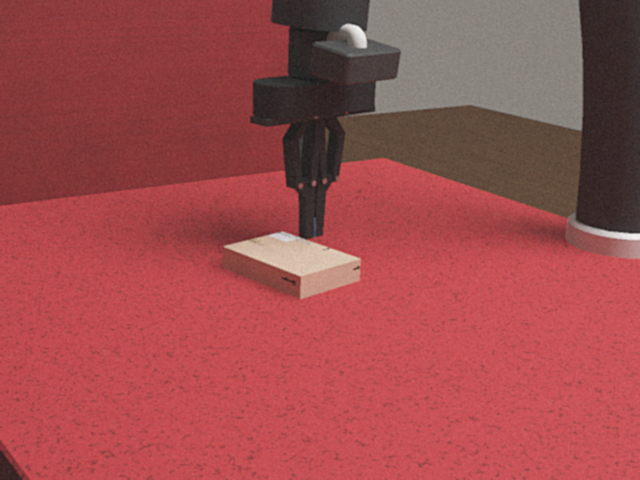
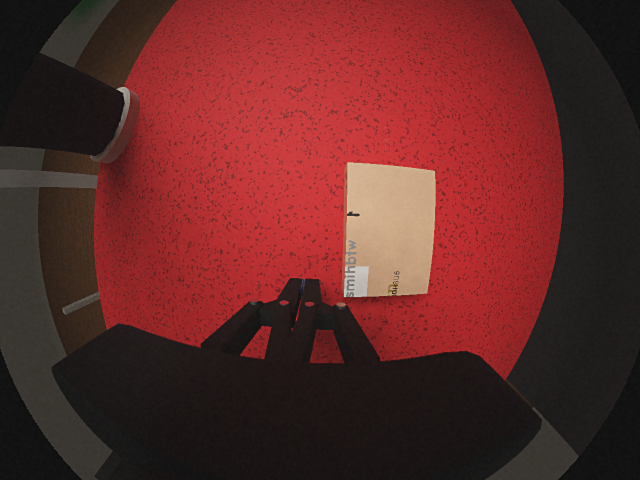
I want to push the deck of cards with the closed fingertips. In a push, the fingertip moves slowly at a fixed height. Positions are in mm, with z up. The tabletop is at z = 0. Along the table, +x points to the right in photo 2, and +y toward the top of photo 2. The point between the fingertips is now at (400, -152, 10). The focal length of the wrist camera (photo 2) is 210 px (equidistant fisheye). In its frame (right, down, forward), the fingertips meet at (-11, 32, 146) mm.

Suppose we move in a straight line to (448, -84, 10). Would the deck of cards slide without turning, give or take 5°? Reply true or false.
false
